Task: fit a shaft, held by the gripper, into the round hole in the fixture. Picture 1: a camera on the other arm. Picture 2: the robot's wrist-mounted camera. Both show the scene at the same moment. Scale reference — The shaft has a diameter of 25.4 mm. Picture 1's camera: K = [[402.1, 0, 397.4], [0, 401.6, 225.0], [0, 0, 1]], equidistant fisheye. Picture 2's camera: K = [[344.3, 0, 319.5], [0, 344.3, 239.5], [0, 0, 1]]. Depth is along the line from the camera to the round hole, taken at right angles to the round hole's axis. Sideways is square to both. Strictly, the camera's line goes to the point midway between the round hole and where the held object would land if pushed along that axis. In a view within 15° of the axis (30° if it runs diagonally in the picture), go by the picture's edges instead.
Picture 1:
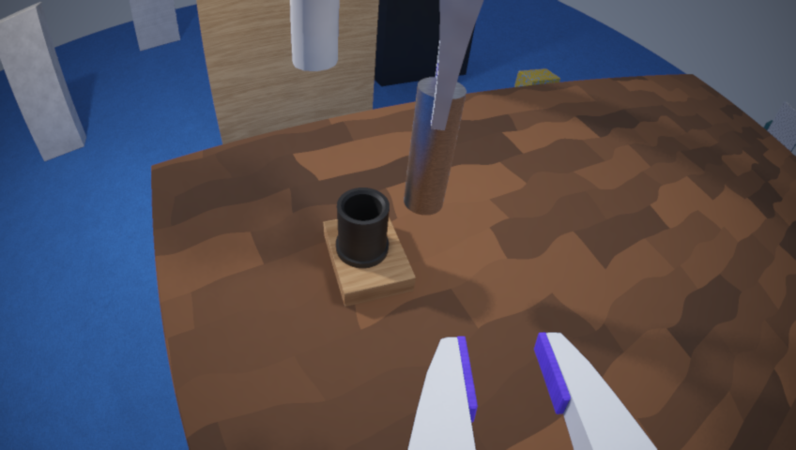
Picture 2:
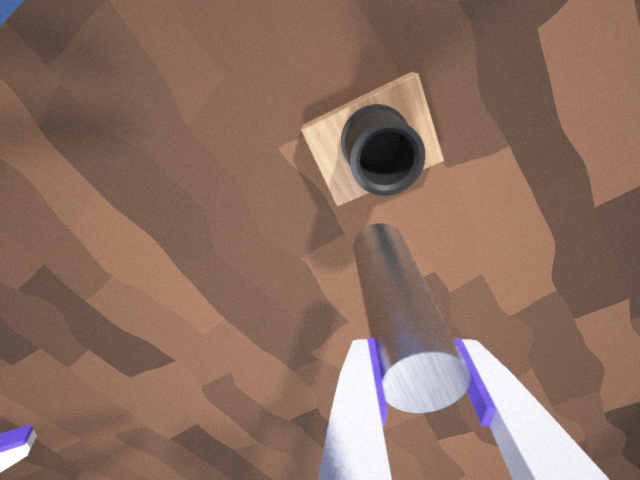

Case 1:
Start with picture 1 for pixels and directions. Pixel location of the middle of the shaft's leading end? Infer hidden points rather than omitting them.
(423, 201)
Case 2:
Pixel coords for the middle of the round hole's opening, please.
(363, 205)
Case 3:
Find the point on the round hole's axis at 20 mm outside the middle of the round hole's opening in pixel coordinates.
(363, 182)
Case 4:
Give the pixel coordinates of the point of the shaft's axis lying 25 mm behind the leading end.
(428, 170)
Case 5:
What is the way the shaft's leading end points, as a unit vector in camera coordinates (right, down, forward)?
[-0.08, 0.69, 0.72]
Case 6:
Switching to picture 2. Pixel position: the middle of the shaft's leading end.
(378, 246)
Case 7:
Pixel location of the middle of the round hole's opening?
(387, 160)
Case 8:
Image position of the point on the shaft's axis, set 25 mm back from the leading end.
(388, 275)
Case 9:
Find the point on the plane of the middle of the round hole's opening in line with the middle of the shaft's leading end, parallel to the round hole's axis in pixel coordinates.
(374, 233)
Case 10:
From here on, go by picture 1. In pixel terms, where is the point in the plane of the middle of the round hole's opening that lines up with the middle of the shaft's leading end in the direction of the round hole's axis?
(420, 216)
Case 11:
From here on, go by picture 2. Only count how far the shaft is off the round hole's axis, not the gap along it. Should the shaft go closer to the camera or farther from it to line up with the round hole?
Closer
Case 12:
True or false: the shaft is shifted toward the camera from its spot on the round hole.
False
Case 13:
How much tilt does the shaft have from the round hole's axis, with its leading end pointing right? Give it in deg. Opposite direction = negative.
-1
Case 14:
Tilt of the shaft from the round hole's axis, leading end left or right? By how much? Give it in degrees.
1° left
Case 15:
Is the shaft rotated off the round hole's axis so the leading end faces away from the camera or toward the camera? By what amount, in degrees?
0°
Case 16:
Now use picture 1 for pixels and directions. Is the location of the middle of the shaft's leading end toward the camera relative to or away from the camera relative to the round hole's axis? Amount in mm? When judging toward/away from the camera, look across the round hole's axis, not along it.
5 mm toward
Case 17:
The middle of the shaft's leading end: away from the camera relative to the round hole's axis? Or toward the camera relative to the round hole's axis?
Toward
